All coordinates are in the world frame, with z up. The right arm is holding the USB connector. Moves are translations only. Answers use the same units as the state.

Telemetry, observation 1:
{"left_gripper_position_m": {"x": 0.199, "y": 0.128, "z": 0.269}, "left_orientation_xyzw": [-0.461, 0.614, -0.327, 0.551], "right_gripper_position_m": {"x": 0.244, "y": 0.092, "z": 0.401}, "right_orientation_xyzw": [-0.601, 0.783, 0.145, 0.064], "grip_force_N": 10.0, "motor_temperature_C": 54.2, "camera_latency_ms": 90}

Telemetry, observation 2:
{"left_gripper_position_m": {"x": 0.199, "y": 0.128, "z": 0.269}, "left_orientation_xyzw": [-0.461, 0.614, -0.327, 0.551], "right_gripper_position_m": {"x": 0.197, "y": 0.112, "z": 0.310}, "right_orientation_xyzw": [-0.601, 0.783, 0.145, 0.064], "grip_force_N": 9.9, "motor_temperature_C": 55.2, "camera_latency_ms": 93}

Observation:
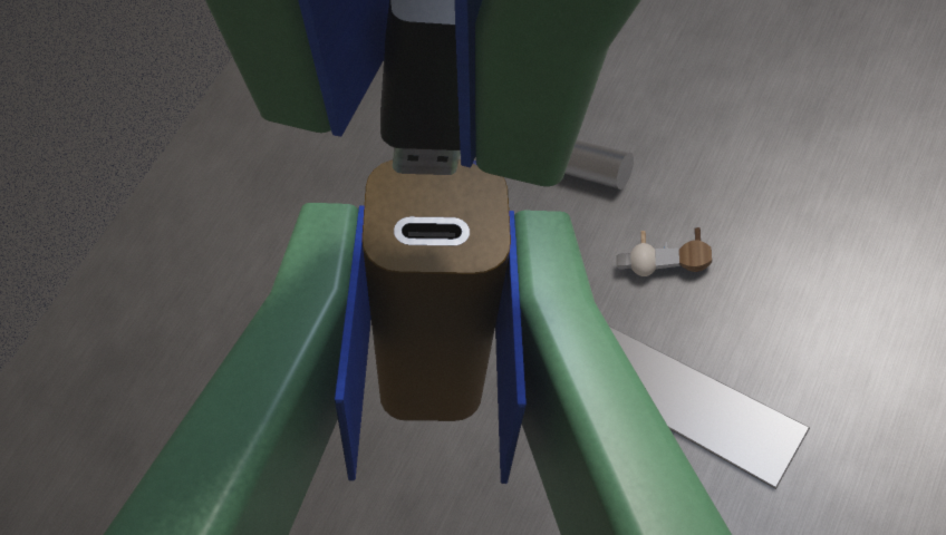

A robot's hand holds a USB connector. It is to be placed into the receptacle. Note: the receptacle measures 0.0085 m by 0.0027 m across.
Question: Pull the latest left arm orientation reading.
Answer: [-0.461, 0.614, -0.327, 0.551]
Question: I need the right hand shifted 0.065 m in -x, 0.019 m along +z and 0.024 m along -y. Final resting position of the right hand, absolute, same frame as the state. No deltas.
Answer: {"x": 0.132, "y": 0.088, "z": 0.329}
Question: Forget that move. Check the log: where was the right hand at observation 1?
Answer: {"x": 0.244, "y": 0.092, "z": 0.401}
